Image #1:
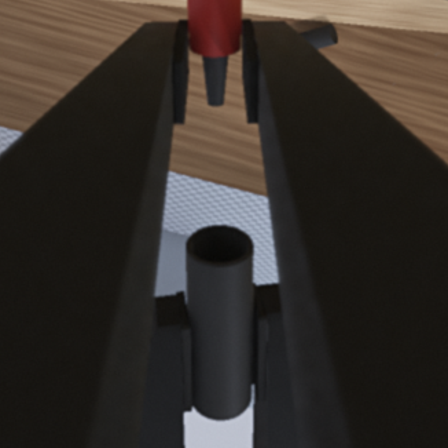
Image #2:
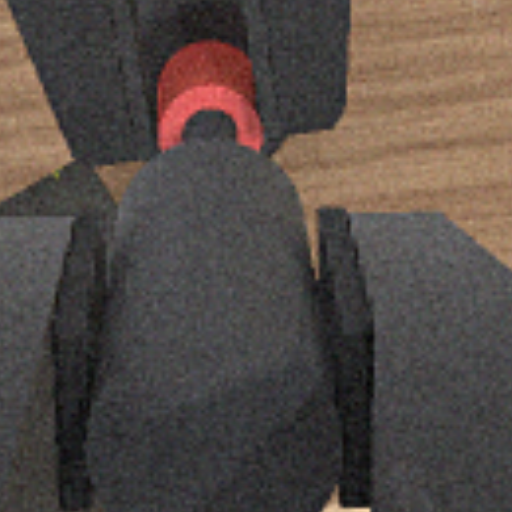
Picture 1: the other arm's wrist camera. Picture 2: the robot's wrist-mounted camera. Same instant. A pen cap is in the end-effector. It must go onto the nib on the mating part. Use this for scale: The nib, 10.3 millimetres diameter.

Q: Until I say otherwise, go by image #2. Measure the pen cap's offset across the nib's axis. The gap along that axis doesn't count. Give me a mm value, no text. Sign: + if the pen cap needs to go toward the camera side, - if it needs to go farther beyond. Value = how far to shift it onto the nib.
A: -4

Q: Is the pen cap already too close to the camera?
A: Yes

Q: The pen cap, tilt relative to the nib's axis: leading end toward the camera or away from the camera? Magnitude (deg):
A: 0°

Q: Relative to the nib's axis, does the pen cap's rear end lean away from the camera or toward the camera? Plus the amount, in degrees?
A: 0°

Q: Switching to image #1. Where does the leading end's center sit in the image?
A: (219, 243)

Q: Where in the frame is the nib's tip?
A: (215, 103)

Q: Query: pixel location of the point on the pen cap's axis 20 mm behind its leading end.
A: (220, 329)

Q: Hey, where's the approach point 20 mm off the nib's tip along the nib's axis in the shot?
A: (216, 198)

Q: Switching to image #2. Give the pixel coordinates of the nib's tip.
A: (210, 168)

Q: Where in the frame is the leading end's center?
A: (211, 228)

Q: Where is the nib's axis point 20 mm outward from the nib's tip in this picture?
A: (212, 244)

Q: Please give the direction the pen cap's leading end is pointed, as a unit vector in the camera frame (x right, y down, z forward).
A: [0.01, -0.31, 0.95]

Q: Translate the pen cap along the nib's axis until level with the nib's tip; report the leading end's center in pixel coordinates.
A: (209, 126)

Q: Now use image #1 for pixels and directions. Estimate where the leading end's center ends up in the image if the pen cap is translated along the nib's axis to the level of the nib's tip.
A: (218, 111)

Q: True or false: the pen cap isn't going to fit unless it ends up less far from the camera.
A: False

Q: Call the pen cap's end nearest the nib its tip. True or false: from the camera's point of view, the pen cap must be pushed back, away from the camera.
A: True
